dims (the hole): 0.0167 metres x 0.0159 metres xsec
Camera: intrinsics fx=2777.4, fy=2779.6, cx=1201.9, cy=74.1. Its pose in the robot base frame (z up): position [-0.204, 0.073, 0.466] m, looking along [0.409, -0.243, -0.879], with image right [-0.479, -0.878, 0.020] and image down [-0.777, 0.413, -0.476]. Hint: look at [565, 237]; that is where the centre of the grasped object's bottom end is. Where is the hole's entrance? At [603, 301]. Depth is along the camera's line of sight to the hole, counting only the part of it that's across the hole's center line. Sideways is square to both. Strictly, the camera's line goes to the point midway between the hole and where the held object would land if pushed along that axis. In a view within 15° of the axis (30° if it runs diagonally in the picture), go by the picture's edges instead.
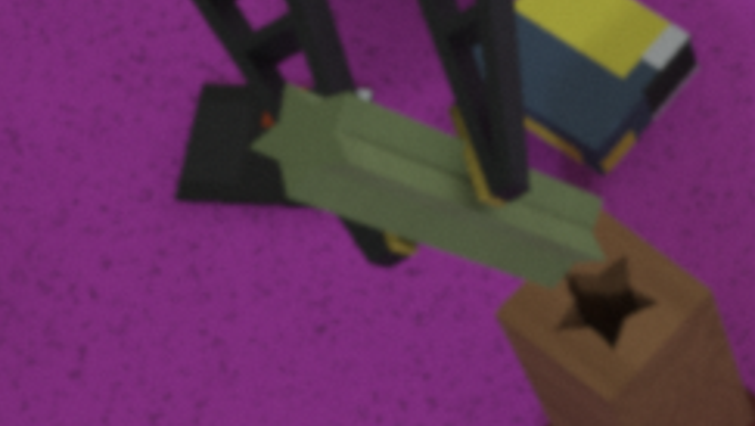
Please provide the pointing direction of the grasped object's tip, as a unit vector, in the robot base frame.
[0.05, -0.38, -0.93]
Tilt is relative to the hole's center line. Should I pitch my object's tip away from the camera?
No.
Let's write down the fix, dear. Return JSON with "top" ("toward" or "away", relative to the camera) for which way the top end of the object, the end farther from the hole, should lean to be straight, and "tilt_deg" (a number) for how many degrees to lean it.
{"top": "away", "tilt_deg": 4}
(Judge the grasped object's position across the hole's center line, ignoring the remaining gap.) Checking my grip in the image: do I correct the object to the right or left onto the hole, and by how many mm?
Right, 1 mm
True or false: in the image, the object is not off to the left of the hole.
False
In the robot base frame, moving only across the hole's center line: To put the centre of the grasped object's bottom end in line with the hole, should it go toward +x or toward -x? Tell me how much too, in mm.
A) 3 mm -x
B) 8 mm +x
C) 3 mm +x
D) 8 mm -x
A
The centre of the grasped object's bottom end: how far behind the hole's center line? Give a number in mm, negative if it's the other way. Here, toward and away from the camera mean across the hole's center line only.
3
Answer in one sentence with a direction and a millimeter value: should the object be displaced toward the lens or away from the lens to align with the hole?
It should be displaced 3 mm toward the lens.
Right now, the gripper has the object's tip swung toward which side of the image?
Right
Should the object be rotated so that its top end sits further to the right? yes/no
yes
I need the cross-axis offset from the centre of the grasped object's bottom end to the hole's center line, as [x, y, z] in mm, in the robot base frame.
[-3.2, -1.3, 0.0]
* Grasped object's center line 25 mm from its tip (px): [478, 203]
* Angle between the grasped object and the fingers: 90 degrees
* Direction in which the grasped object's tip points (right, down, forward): [0.29, 0.25, 0.93]
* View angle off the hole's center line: 26 degrees
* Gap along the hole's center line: 19 mm
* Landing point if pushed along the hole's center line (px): [587, 288]
